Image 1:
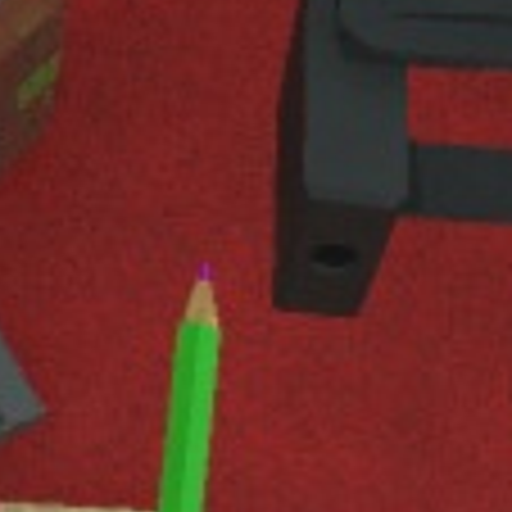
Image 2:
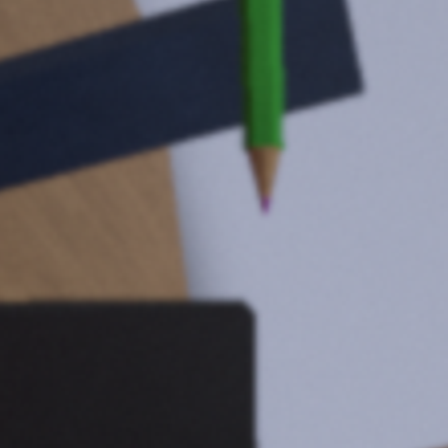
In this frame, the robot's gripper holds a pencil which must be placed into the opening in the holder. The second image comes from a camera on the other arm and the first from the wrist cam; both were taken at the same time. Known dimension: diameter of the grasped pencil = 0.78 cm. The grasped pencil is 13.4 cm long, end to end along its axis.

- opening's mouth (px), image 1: (334, 258)
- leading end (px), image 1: (205, 267)
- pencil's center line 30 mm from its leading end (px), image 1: (187, 436)
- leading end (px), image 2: (265, 213)
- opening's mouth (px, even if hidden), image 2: (136, 302)
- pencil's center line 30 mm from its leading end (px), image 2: (260, 51)
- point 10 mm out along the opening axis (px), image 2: (134, 240)
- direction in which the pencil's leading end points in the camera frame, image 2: [0.03, 1.00, 0.07]
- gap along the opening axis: 17.6 mm
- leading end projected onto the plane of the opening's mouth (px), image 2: (266, 307)
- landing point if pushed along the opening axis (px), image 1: (209, 173)

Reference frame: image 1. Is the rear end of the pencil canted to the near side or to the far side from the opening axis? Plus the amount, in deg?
far side, 1 degree

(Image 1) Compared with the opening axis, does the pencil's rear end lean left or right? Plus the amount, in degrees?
left, 4 degrees

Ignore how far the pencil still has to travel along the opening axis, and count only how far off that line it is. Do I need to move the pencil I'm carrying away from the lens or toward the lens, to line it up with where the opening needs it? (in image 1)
I need to move it away from the lens.

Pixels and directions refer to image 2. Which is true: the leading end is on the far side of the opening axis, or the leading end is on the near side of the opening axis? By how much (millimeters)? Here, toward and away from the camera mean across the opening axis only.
far side, 24.1 mm
